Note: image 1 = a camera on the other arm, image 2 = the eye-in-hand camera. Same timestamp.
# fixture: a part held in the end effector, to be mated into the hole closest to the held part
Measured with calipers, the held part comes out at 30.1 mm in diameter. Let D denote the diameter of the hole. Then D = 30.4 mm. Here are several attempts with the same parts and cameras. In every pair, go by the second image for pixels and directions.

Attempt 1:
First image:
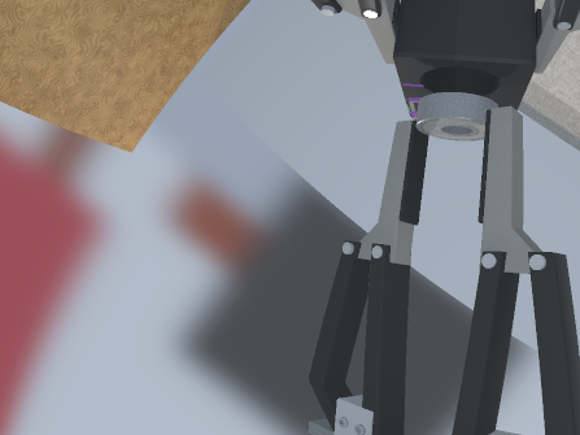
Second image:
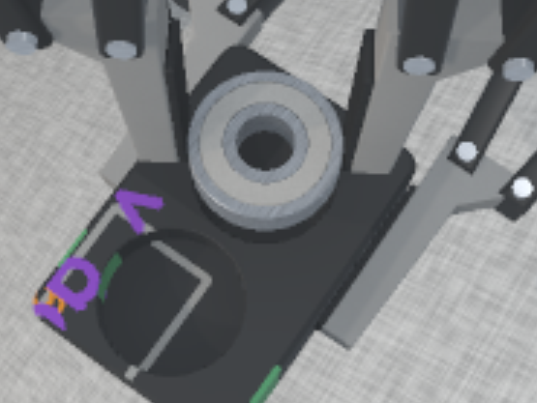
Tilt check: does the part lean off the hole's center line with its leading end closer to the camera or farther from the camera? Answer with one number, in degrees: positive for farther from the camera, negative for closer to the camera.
0

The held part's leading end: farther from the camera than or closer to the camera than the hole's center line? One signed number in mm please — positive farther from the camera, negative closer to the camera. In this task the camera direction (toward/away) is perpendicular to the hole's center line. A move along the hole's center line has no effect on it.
0
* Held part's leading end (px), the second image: (265, 157)
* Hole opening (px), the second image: (265, 172)
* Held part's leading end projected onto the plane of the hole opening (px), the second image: (264, 171)

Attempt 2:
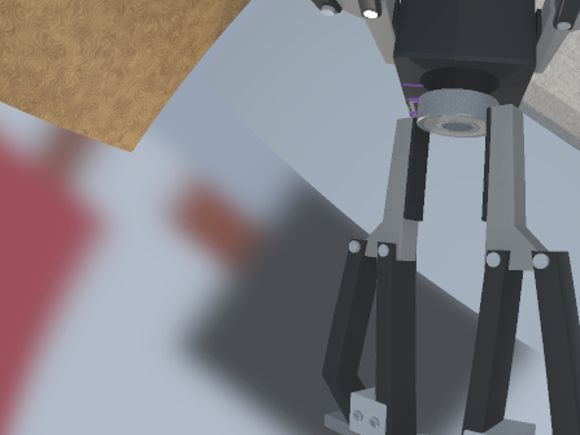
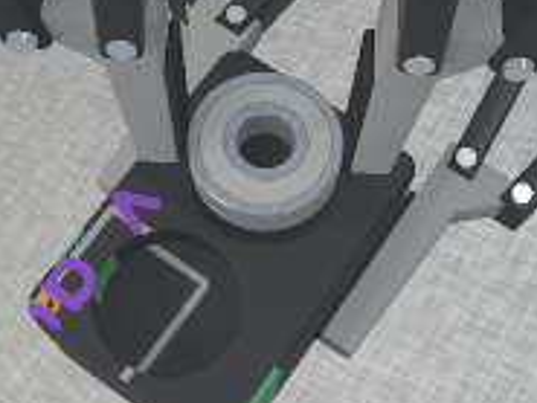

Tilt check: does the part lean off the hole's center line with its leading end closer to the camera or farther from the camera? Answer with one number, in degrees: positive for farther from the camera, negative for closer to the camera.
0

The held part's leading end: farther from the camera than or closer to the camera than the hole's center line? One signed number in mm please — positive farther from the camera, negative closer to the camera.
0
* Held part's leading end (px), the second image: (264, 159)
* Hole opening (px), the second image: (263, 173)
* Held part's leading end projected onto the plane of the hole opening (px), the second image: (263, 173)

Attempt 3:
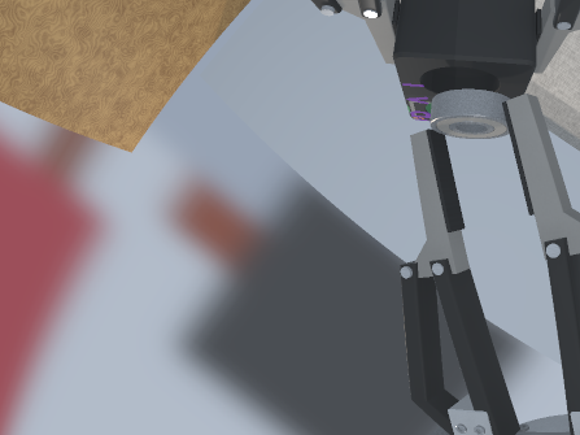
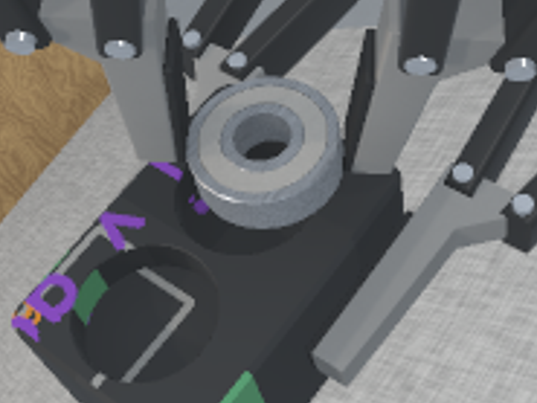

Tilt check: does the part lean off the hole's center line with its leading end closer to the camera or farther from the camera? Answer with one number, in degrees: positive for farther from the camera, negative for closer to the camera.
0

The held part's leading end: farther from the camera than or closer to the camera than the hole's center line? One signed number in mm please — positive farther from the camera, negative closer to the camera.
-2
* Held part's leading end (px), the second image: (269, 163)
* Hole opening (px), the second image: (246, 190)
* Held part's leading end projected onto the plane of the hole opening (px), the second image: (276, 188)

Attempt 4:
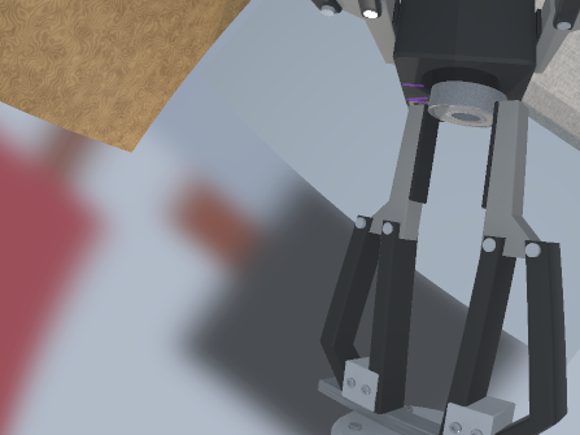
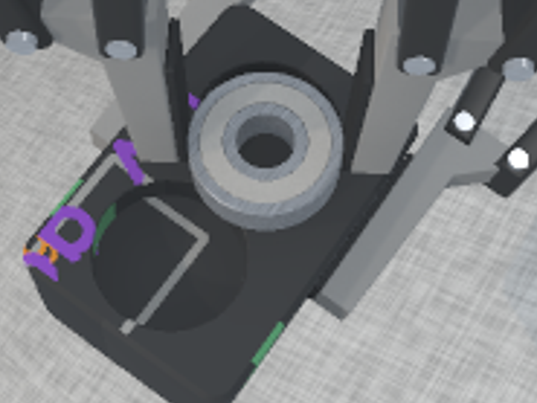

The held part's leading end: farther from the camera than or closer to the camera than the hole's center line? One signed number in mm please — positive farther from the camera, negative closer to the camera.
-8
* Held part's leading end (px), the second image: (265, 159)
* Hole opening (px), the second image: (268, 127)
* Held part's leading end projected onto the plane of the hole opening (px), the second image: (264, 162)
